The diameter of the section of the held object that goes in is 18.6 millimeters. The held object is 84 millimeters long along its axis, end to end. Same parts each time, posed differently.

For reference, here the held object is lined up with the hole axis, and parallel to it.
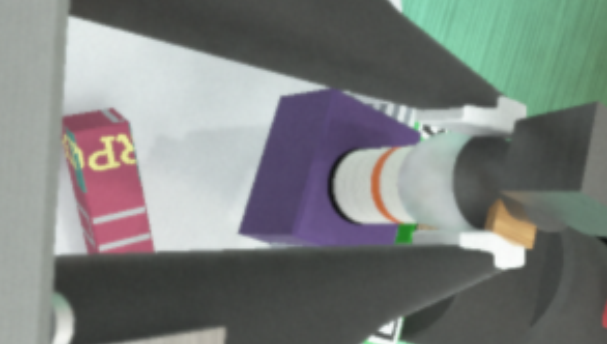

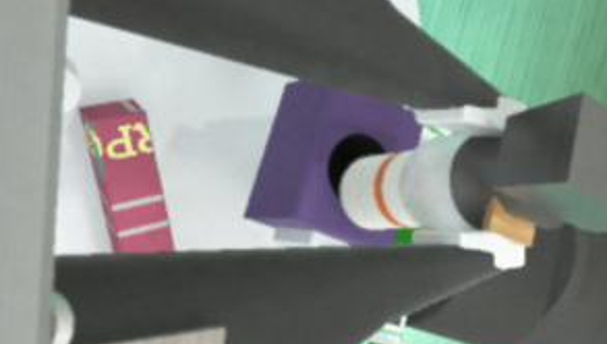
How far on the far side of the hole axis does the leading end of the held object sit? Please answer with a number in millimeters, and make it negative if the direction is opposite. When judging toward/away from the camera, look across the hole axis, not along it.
+0.9

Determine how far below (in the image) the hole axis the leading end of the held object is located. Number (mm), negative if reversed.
+6.0

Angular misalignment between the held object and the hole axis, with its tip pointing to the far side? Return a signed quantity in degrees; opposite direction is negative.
0

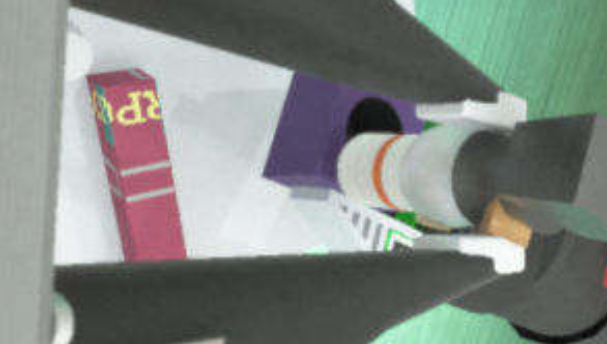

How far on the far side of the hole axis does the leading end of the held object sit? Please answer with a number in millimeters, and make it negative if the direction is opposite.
-10.6

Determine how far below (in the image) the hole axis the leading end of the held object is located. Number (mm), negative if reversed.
+9.7

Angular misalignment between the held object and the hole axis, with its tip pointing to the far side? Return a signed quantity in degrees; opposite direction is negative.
+2

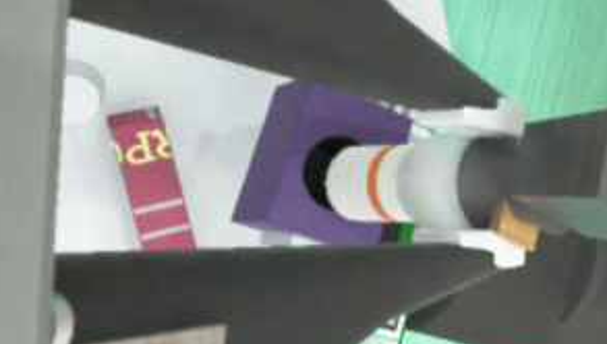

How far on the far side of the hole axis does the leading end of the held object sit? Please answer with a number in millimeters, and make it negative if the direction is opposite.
+1.7

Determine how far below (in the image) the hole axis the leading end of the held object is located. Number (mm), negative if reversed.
+2.8

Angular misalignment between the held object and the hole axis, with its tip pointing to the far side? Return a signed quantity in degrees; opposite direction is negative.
-15

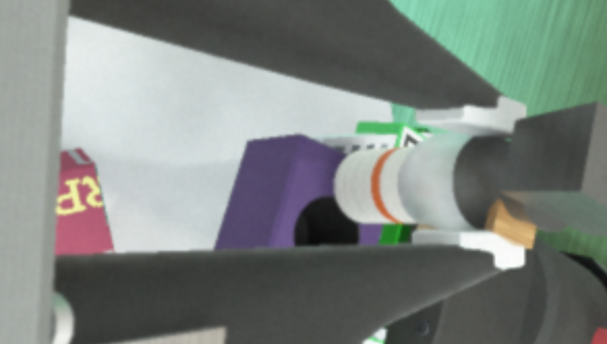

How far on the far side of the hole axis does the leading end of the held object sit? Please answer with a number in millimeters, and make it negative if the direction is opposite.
+9.2

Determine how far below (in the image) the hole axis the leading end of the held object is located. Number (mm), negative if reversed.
-12.2

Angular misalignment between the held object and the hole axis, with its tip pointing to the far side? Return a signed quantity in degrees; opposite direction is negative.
0
